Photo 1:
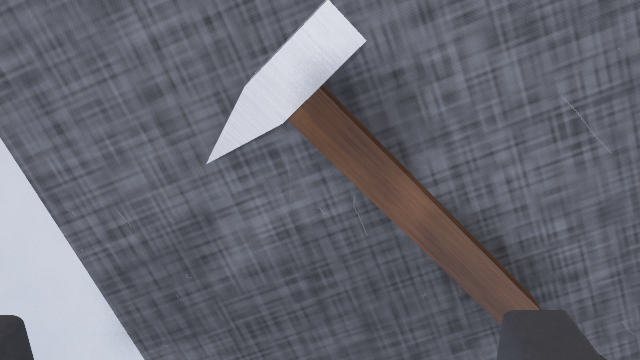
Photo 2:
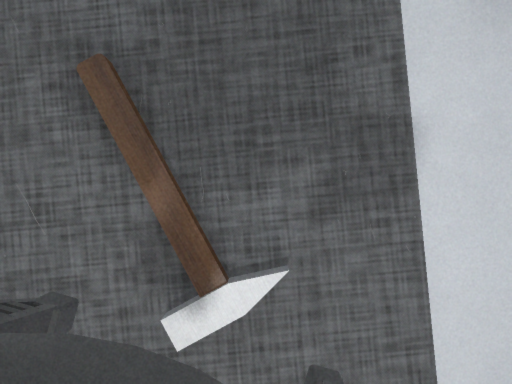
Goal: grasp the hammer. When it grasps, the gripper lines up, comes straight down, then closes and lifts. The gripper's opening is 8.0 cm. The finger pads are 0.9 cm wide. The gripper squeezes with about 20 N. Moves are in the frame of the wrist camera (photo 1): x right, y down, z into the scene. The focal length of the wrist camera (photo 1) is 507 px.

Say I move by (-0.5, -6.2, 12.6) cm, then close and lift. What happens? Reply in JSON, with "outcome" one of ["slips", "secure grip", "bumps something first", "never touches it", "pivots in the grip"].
{"outcome": "secure grip"}

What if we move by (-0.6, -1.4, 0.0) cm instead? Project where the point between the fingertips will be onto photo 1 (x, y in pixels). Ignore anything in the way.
(227, 257)

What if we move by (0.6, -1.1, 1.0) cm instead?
(301, 263)

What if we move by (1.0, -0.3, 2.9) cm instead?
(323, 287)

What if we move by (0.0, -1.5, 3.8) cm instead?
(281, 230)
